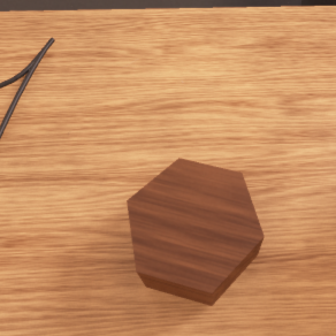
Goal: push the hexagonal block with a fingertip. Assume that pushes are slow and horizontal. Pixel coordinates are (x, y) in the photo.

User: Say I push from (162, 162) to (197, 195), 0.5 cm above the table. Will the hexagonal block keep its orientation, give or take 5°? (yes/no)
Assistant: no
